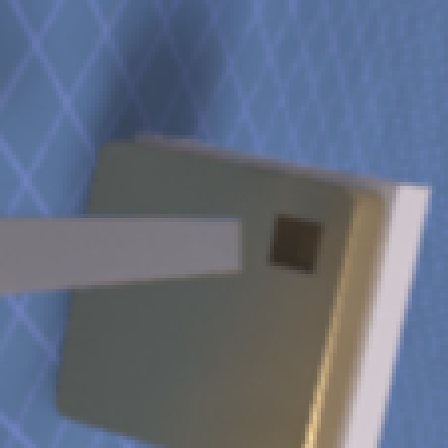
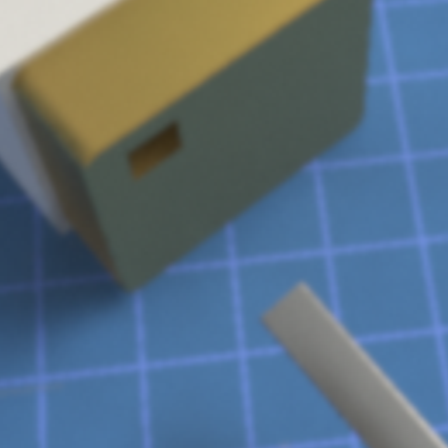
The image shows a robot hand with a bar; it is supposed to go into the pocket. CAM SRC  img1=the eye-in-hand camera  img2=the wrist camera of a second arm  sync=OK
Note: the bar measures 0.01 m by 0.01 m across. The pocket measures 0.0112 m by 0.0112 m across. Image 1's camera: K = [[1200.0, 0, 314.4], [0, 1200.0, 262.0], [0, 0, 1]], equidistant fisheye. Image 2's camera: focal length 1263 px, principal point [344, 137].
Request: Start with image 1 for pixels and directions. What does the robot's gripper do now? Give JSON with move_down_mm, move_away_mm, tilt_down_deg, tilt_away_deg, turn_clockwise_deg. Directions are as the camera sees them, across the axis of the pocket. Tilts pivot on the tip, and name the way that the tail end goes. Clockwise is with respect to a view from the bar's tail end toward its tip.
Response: {"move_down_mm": 0.9, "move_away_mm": -2.8, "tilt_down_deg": 0, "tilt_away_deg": 1, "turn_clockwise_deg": 12}
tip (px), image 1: [215, 244]
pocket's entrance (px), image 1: [295, 243]
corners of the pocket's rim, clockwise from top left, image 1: [276, 213], [324, 223], [314, 274], [266, 263]
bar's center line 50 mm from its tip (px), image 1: [94, 250]
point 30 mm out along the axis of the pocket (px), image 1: [245, 247]
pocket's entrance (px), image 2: [155, 150]
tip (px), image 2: [286, 306]
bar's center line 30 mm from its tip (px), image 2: [398, 437]
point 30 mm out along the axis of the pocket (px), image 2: [257, 267]
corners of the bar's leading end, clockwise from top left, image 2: [258, 319], [302, 280], [312, 294], [270, 331]
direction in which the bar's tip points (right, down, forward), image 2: [-0.64, -0.68, 0.36]
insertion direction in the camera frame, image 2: [-0.65, -0.68, 0.34]
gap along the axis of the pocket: 37.9 mm
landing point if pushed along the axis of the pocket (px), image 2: [156, 158]
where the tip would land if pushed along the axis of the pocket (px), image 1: [282, 240]
